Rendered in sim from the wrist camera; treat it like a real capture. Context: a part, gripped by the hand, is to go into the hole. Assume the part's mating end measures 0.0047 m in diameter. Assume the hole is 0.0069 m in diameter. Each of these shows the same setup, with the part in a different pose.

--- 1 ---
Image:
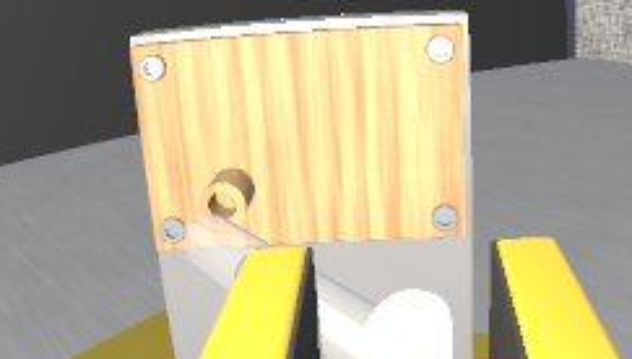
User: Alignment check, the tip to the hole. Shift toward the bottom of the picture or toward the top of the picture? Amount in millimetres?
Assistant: 3 mm down

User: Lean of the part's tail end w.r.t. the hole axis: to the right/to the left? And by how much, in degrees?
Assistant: 34 degrees right

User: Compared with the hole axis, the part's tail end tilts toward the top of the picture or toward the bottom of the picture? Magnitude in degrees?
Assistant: 3 degrees up

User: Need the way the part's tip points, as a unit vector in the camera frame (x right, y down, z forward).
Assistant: [-0.54, -0.29, 0.79]

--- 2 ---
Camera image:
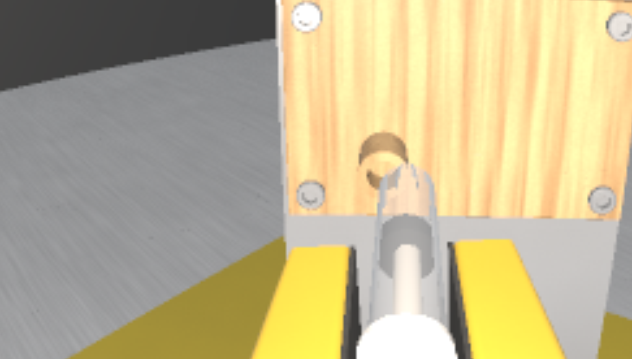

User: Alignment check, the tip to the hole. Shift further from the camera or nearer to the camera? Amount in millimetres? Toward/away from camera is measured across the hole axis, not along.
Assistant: 2 mm further

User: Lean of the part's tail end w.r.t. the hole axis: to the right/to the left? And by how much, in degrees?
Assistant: 1 degree left

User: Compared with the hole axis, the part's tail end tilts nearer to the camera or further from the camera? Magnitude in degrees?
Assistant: 0 degrees

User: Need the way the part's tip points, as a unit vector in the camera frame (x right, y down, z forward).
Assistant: [0.04, -0.48, 0.87]

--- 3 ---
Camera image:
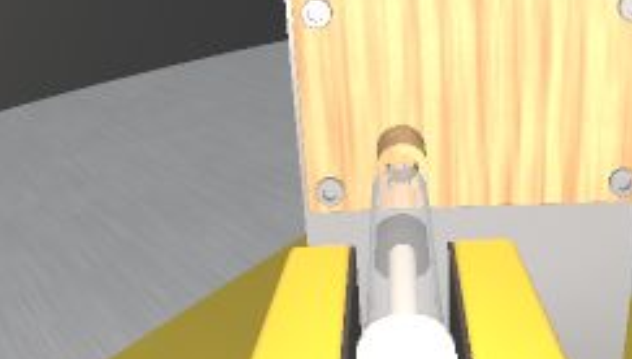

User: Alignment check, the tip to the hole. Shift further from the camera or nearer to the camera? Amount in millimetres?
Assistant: 1 mm further

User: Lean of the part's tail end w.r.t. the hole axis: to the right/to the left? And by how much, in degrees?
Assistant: 0 degrees

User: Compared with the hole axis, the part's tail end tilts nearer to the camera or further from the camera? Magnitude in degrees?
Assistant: 0 degrees

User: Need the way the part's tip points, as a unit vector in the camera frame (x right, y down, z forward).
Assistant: [0.02, -0.49, 0.87]
